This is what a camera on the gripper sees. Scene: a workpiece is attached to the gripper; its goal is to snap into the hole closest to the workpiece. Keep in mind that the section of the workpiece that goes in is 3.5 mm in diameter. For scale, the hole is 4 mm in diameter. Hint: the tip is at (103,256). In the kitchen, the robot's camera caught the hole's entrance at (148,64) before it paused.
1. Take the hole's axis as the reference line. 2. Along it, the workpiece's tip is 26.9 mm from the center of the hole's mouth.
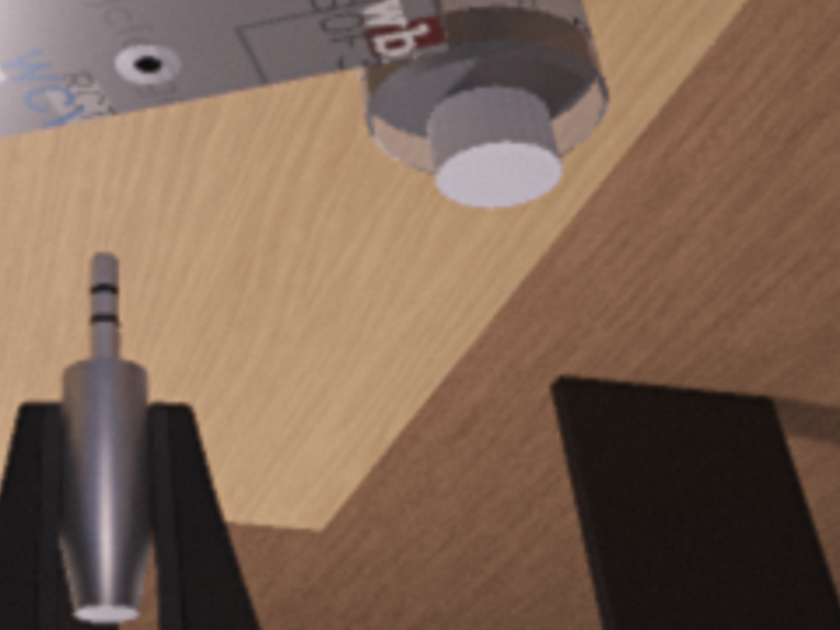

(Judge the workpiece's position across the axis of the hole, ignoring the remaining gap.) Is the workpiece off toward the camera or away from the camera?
away from the camera
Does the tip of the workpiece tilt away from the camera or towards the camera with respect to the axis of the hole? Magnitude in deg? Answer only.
Towards, 3°
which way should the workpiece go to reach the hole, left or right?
right
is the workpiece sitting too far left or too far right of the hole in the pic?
too far left
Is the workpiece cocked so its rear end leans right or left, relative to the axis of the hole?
Right
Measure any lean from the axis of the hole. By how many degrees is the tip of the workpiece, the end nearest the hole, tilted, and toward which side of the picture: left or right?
2° to the left
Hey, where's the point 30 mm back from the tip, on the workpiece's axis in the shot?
(106,529)
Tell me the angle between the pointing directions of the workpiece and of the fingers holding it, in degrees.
22°
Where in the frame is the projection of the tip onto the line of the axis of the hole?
(147,251)
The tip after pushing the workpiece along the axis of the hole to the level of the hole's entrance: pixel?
(109,70)
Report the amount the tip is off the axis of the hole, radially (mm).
5.4 mm
